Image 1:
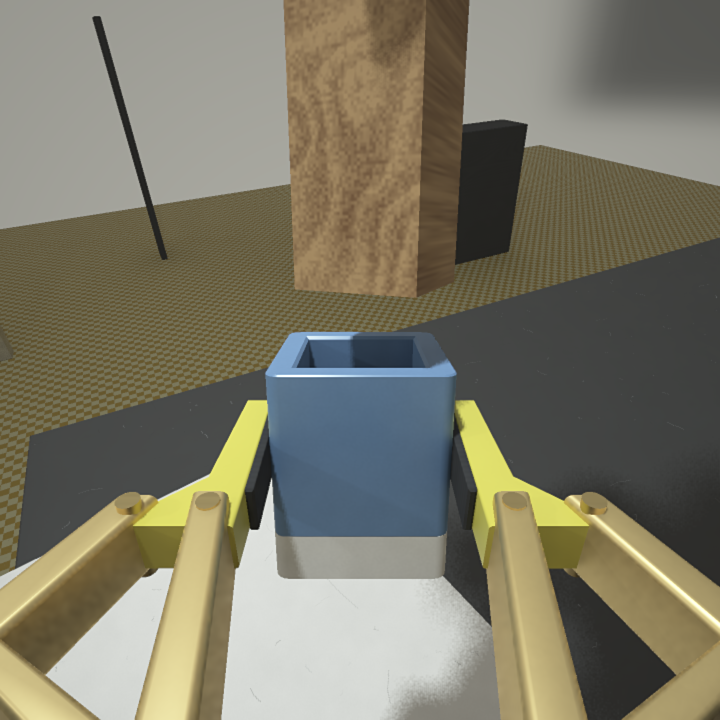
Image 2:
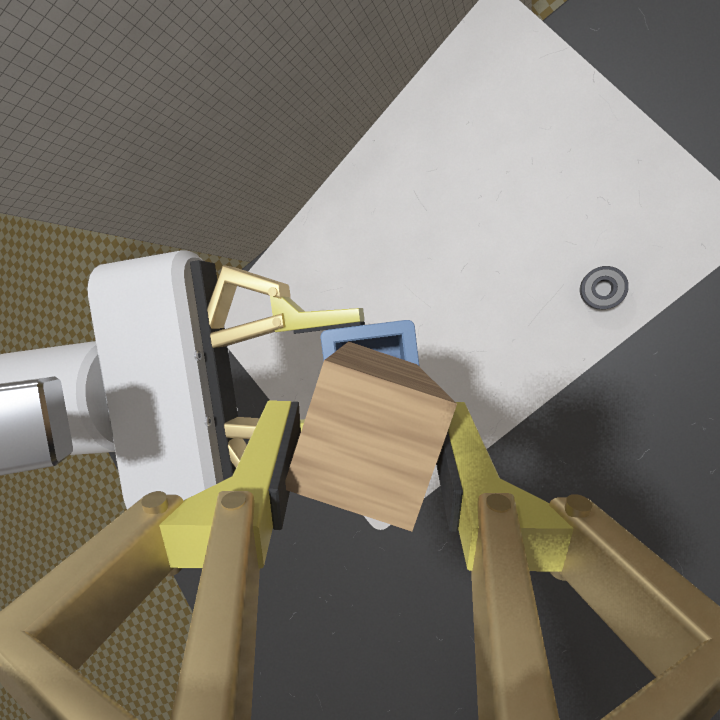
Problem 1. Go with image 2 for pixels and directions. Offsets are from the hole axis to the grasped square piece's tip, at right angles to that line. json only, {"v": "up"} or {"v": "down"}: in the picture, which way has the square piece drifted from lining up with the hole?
{"v": "down"}

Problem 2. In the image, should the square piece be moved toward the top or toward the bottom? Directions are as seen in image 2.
Top

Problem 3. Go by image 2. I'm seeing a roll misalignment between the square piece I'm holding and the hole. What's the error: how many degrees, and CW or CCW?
25° CW

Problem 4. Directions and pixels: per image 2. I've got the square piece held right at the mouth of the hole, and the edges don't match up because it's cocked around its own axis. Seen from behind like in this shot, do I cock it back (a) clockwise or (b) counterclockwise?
b

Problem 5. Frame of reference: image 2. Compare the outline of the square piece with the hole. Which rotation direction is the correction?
Counterclockwise

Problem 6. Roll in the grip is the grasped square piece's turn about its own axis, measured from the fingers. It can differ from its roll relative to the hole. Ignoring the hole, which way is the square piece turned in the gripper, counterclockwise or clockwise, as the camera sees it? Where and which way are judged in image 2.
It's turned clockwise in the gripper.
